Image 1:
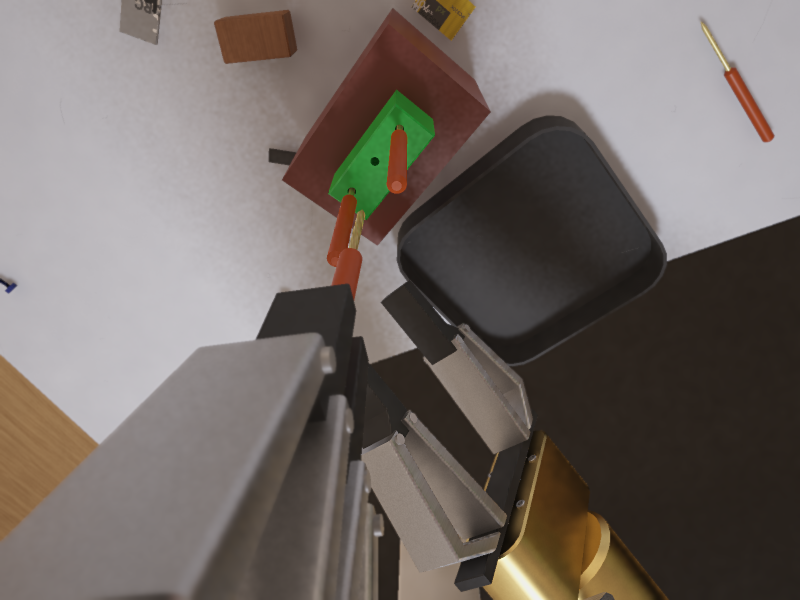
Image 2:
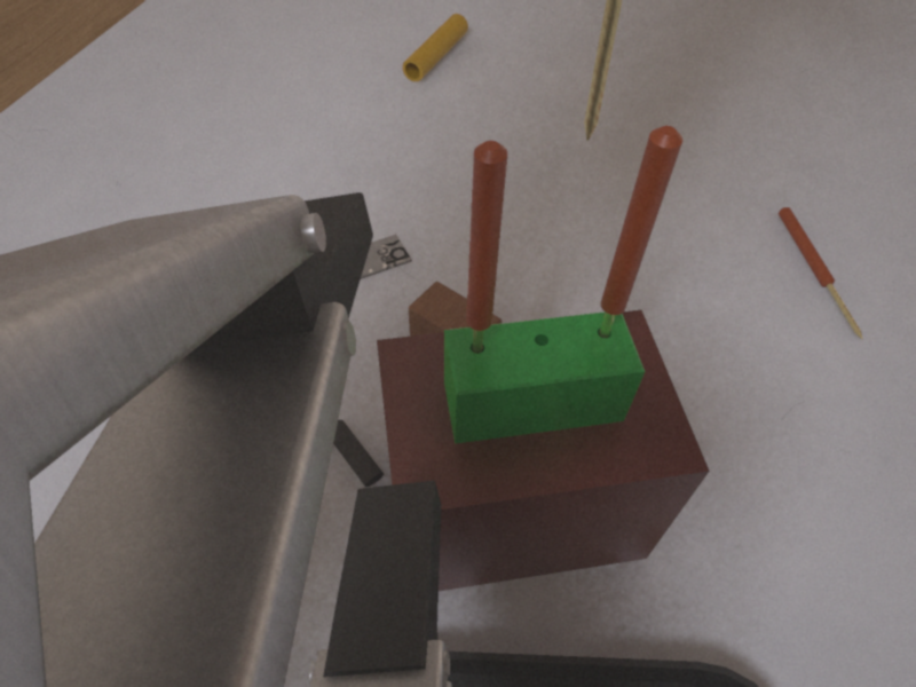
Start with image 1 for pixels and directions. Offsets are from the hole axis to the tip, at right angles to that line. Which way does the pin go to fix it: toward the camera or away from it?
Away from the camera, 4.5 mm.
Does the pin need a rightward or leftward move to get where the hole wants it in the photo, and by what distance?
Rightward, 1.9 mm
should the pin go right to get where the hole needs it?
yes
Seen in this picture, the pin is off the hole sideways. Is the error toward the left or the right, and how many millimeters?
Toward the left, 1.9 mm
